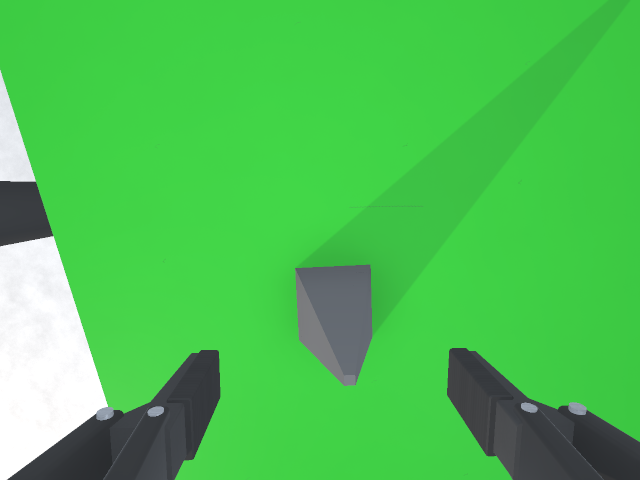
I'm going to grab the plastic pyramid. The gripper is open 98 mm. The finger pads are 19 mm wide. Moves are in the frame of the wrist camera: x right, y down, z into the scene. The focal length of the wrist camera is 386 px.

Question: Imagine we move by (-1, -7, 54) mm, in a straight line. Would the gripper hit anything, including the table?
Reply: No

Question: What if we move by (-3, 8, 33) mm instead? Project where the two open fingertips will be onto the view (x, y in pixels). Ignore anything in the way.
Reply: (229, 366) and (420, 365)

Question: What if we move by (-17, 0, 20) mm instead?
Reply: (195, 359) and (399, 358)
